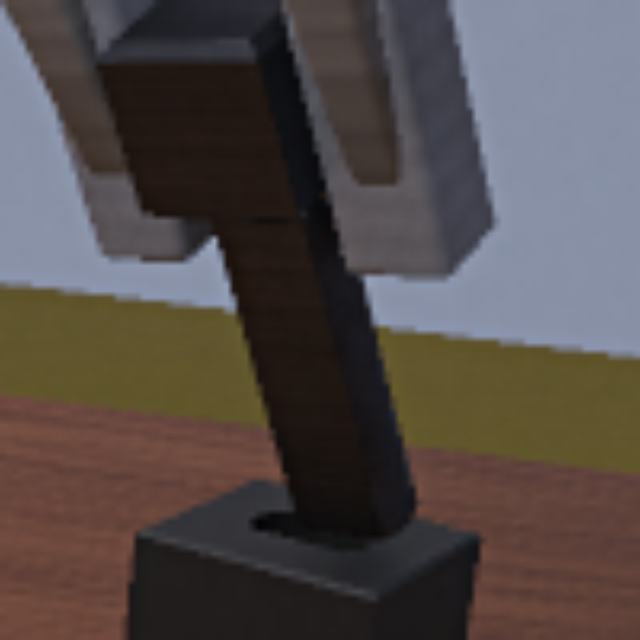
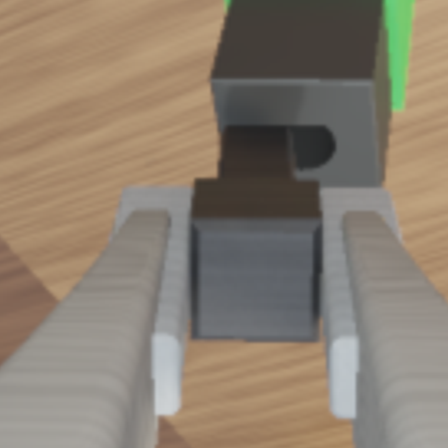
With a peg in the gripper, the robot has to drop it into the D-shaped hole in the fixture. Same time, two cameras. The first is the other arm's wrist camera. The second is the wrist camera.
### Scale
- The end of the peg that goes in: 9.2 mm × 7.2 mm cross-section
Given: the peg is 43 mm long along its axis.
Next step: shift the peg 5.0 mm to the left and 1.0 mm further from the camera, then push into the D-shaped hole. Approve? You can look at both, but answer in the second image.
Not yet. That move goes the wrong way. Tilt the peg's rear end 4° to the left and 26° further from the camera, pivoting on its tip. Twist it 5° anticlockwise, as seen from its rear end. Shift the peg 5.0 mm to the right and 1.0 mm further from the camera. Then push it straight in.
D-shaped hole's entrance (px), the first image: [311, 531]
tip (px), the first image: [358, 516]
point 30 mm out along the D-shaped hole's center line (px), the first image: [362, 149]
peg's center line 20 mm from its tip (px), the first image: [299, 293]
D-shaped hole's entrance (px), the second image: [297, 142]
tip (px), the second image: [256, 144]
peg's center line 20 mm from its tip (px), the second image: [256, 201]
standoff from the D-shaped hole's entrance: 2.8 mm
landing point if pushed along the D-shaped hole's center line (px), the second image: [259, 129]
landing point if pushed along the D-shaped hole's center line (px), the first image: [353, 551]
